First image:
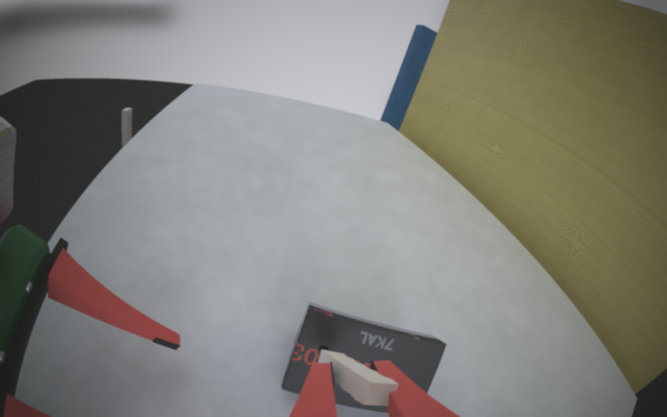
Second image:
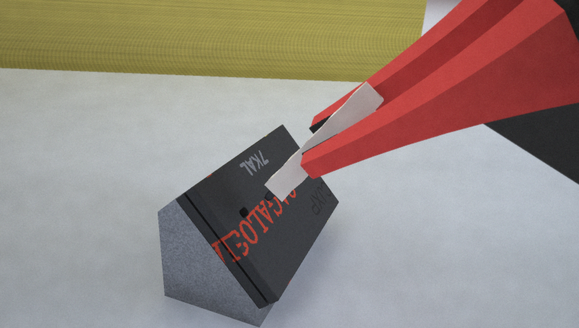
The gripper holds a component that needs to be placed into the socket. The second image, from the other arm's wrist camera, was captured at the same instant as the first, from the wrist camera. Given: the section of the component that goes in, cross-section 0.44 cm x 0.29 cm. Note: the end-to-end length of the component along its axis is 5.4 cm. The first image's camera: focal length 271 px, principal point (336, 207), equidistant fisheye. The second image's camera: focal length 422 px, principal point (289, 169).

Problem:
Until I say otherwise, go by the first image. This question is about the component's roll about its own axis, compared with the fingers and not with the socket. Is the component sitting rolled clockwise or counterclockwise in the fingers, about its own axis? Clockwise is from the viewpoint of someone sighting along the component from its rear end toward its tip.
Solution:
clockwise
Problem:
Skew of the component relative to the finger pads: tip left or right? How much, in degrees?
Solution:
16° left
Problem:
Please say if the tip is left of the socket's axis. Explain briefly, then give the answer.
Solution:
Tip at (326, 357), socket at (323, 349)
Gap along the axis ≈ 11.4 mm
Pushed straight in, it lands at (325, 349)
Its miss has a component of 1.6 px right
Scale that way ≈ 1.89 px/mm
Offset = 1.6 / 1.89 = 0.8 mm
So: no
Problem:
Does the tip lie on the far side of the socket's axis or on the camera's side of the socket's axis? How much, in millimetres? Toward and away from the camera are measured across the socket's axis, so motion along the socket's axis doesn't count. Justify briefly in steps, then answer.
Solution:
The first image: tip at (326, 357), socket at (323, 349)
The second image: tip at (266, 198), socket at (244, 212)
Let g be the gap along the axis, d the offset away from the first image's camera, and s the offset to the right in the first image
s ≈ 0.8 mm
In the first image it looks 4.4 mm out along the axis: 0.33 g + 0.94 d - 0.01 s = 4.4
In the second image it looks 9.7 mm out along the axis: 0.79 g + 0.35 d + 0.51 s = 9.7
Solving: g = 11.5 mm, d = 0.7 mm
So: 0.7 mm to the far side
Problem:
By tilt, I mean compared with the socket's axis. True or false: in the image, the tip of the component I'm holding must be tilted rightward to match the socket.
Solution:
True
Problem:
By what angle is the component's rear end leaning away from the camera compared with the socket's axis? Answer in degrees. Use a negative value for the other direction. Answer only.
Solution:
-3
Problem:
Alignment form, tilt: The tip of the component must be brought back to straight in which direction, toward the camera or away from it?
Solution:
The tip must be brought back 3° toward the camera.
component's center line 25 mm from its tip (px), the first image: (346, 371)
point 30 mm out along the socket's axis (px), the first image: (327, 370)
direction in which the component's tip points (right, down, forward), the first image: [-0.35, 0.27, 0.90]
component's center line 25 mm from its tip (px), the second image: (313, 151)
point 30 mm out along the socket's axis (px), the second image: (302, 175)
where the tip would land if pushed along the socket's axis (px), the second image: (245, 211)
